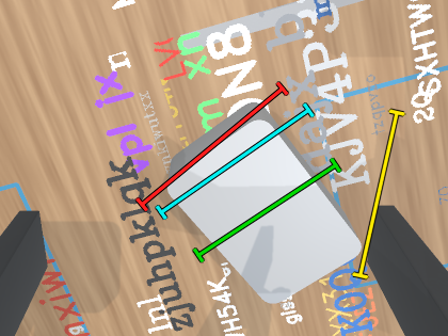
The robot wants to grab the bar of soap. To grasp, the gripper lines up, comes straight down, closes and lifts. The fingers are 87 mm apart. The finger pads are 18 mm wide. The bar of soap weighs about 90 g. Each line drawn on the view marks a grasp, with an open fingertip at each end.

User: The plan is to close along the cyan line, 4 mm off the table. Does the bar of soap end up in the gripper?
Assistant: Yes
